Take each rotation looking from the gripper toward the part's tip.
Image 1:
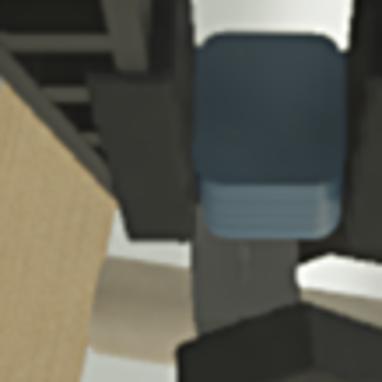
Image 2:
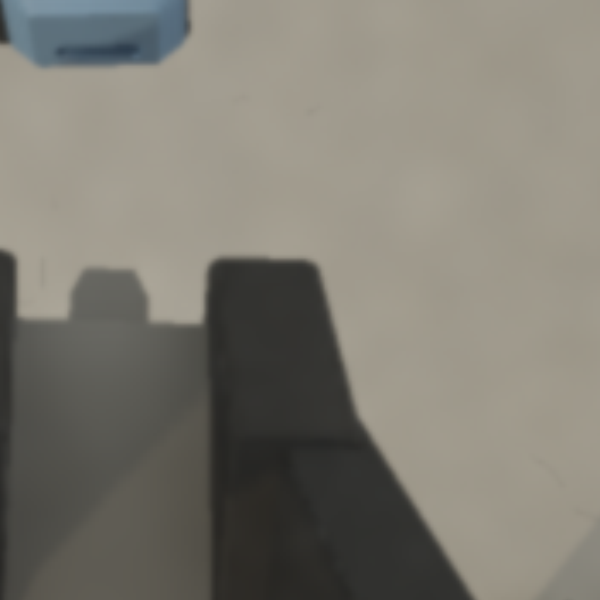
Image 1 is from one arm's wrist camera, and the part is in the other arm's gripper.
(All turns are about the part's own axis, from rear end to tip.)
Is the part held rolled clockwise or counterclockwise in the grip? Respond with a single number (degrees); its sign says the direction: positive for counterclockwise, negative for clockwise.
0.0
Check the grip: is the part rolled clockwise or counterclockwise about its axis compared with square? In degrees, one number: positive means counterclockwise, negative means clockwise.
0.0
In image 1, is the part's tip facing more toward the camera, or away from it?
toward
